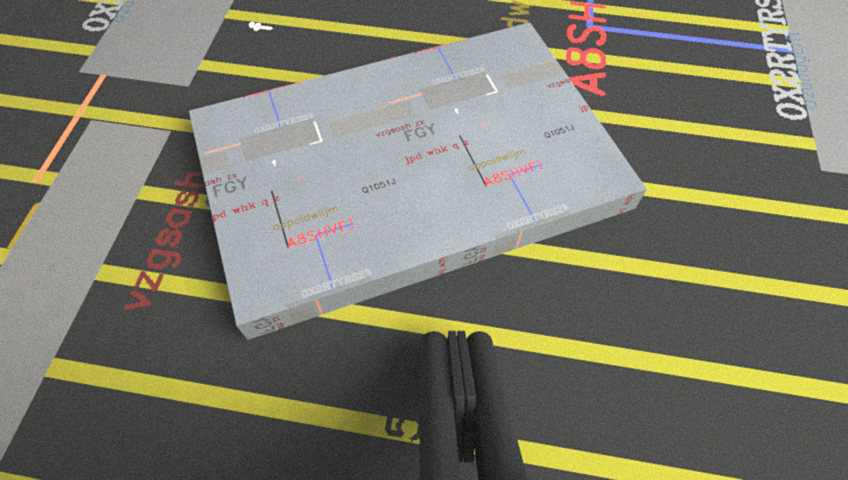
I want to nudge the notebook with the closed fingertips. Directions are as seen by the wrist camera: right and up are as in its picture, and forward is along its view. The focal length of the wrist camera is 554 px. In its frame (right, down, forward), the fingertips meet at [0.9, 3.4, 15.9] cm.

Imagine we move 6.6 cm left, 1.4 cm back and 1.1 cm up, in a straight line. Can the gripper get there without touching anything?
Yes

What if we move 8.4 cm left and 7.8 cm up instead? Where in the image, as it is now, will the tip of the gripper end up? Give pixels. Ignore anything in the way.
[162, 88]

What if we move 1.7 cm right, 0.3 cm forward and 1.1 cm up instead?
[512, 320]

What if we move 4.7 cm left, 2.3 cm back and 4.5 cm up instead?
[270, 196]

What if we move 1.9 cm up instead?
[455, 291]
